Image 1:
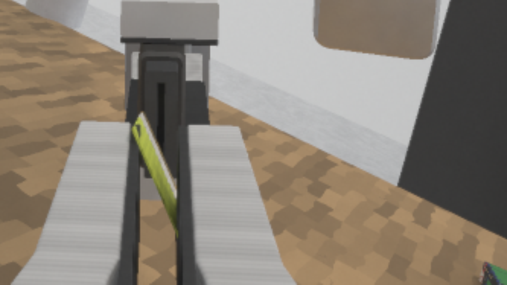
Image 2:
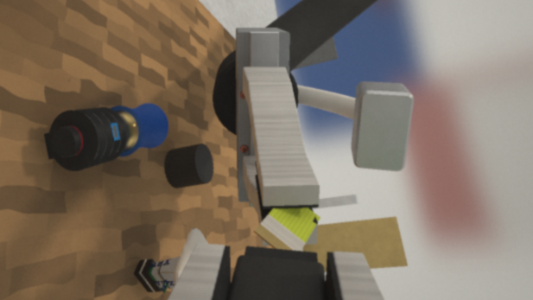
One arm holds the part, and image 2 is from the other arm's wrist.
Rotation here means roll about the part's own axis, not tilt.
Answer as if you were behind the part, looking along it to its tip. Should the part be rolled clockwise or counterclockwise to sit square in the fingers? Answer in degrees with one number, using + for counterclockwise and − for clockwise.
-26
